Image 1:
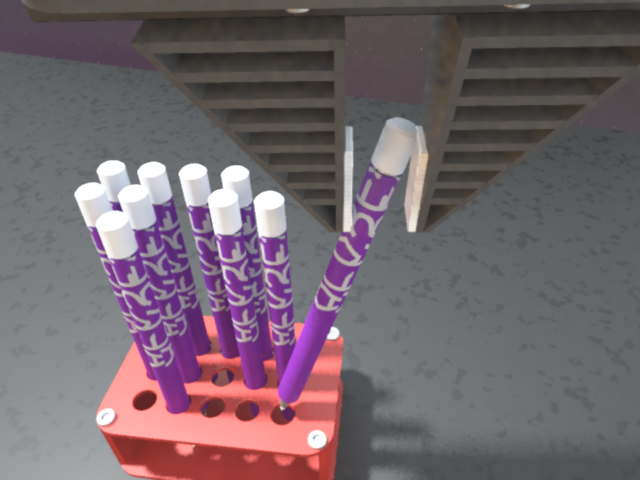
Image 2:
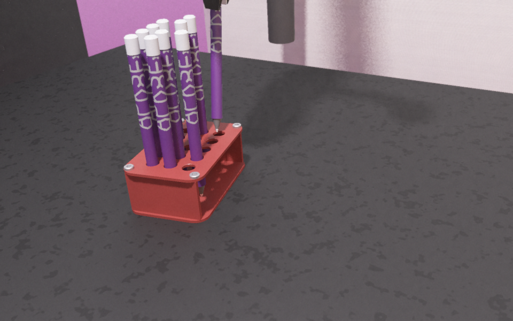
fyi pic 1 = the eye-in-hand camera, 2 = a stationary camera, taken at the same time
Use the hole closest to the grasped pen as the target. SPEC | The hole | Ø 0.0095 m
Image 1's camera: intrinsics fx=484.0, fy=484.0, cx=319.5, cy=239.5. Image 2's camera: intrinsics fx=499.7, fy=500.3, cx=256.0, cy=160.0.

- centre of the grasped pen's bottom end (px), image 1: (282, 408)
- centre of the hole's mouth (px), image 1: (282, 413)
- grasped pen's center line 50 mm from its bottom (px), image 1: (318, 324)
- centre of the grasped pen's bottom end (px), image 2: (217, 132)
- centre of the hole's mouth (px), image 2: (218, 133)
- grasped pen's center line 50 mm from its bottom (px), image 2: (216, 67)
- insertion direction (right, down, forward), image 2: [0.05, 0.88, 0.47]
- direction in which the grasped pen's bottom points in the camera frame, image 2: [0.00, 0.98, 0.18]
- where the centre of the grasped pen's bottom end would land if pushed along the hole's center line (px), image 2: (217, 133)
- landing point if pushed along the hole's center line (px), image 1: (282, 410)
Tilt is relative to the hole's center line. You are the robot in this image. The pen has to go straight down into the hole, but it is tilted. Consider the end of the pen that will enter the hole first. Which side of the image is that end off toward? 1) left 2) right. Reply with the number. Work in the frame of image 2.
1
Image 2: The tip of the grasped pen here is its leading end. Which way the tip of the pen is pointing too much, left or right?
It points too much to the left.
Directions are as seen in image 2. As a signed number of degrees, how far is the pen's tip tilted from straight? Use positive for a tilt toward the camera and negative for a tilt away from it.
+17.1°
